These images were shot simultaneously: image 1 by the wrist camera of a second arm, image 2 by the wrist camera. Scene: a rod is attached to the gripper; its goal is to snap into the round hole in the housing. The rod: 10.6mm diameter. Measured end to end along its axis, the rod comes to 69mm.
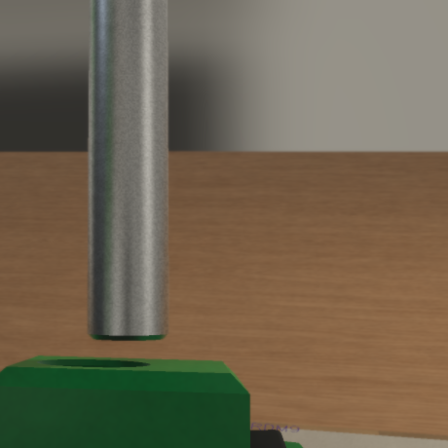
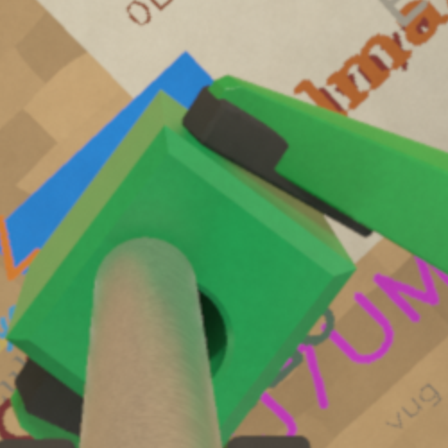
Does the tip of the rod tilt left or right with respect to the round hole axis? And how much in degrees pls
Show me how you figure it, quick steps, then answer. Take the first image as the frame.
Tip at (127, 338)
30 mm back along its center line: (128, 109)
If it were straight, that would be at (133, 110)
The difference has a component of 5.2 px left
At about 7.5 px/mm, that's 5.2 / 7.5 = 0.7 mm
Its tail end leans asin(0.7 / 30) = 1° that way, so its tip points right
=> 1° right
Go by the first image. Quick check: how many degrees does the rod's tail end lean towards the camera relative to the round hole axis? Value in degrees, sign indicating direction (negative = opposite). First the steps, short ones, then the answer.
Tip at (127, 338)
30 mm back along its center line: (128, 109)
If it were straight, that would be at (133, 110)
The difference has a component of 1.1 px towards the camera
At about 1.67 px/mm, that's 1.1 / 1.67 = 0.7 mm
Its tail end leans asin(0.7 / 30) = 1° that way, so its tip points away from the camera
=> 1
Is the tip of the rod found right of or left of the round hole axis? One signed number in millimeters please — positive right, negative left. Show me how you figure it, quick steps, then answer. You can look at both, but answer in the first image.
Tip at (127, 338), round hole at (93, 363)
Gap along the axis ≈ 2.8 mm
Pushed straight in, it lands at (127, 361)
Its miss has a component of 33.6 px right
Scale that way ≈ 8.01 px/mm
Offset = 33.6 / 8.01 = 4.2 mm
=> 4.2
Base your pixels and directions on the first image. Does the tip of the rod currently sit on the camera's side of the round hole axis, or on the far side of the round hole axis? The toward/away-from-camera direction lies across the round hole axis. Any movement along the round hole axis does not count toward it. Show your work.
The first image: tip at (127, 338), round hole at (93, 363)
The second image: tip at (145, 286), round hole at (168, 341)
Let g be the gap along the axis, d the offset away from the first image's camera, and s the offset to the right in the first image
s ≈ 4.2 mm
In the first image it looks 3.2 mm out along the axis: 1.0 g + 0.07 d = 3.2
In the second image it looks -2.0 mm across the axis (right is positive): -0.81 d + 0.58 s = -2.0
Solving: g = 2.8 mm, d = 5.5 mm
=> Far side
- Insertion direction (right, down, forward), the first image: [-0.02, 0.99, -0.15]
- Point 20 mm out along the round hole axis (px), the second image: (172, 396)
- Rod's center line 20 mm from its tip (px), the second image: (147, 341)
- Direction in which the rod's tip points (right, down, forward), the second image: [0.00, -0.04, 1.00]
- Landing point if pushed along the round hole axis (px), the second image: (145, 280)
